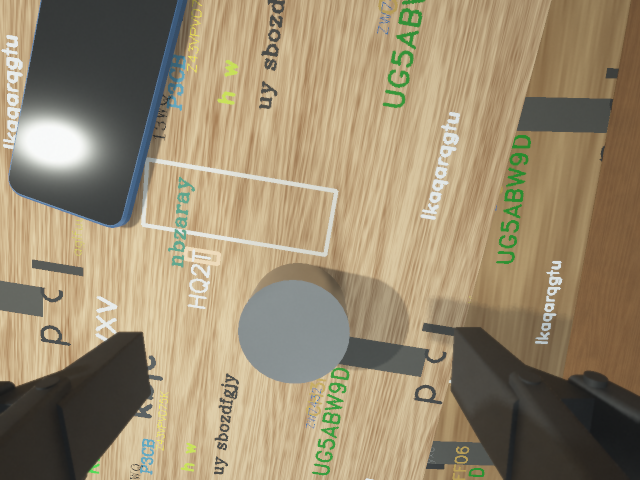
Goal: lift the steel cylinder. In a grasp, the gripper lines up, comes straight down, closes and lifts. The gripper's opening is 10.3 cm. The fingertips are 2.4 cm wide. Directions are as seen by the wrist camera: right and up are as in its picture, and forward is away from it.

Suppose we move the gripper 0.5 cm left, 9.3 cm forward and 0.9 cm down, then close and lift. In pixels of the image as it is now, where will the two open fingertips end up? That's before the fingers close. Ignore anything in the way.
(216, 324) and (385, 321)

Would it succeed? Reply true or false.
true
